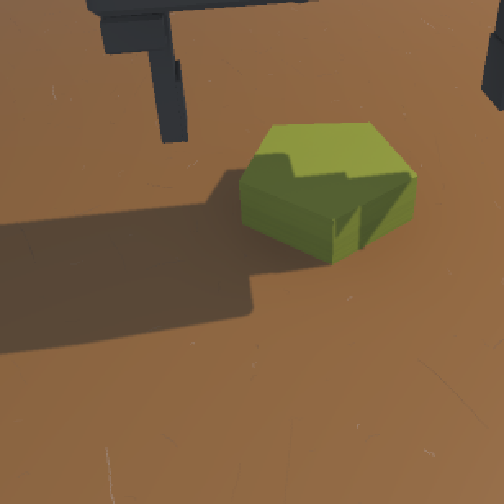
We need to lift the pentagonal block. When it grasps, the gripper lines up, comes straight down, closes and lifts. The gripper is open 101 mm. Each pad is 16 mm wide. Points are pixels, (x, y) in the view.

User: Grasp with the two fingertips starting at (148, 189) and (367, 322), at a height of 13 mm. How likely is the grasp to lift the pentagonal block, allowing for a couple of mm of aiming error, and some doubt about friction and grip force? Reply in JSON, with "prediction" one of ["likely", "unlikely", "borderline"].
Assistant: {"prediction": "unlikely"}
